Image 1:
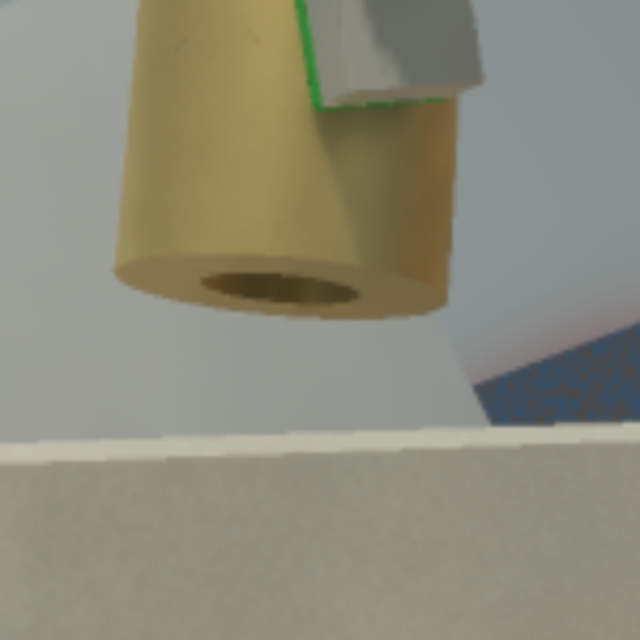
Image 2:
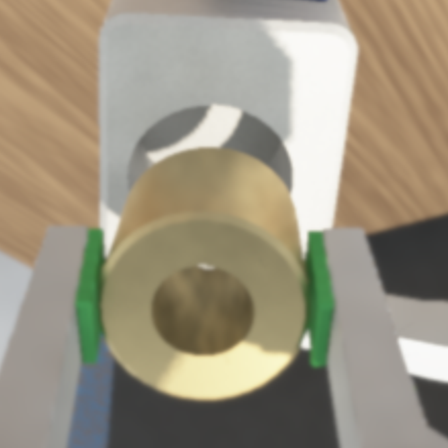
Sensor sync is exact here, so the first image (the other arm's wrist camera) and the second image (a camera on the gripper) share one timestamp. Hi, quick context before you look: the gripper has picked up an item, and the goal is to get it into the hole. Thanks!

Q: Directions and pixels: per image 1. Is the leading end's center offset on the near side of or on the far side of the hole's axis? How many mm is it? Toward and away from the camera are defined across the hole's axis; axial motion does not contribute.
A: 0.7 mm to the near side

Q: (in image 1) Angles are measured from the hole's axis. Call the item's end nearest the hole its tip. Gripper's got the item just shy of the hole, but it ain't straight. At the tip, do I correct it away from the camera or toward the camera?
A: Away

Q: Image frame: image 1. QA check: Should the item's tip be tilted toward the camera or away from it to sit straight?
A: The tip should be tilted 5° away from the camera.

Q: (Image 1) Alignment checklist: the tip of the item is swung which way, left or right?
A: left
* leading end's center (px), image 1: x=280, y=289
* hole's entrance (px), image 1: x=307, y=436
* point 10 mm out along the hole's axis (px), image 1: x=302, y=324
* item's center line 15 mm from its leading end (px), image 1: x=293, y=127
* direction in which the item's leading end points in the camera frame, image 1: [-0.10, 0.99, -0.05]
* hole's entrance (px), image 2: x=210, y=180
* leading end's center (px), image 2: x=209, y=229
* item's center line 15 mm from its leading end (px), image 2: x=206, y=272
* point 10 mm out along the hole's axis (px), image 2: x=210, y=209
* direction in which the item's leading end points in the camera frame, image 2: [0.04, -0.32, 0.95]
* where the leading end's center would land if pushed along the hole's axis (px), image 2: x=210, y=189
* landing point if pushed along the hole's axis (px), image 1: x=287, y=437

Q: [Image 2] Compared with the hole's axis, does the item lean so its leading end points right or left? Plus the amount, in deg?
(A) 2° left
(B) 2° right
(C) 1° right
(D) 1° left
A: B

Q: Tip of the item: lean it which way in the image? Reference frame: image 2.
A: Left

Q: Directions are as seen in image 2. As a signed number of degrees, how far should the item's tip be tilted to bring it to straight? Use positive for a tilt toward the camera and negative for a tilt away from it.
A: +8°

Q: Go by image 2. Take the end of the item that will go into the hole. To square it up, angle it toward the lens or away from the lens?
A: Toward the lens
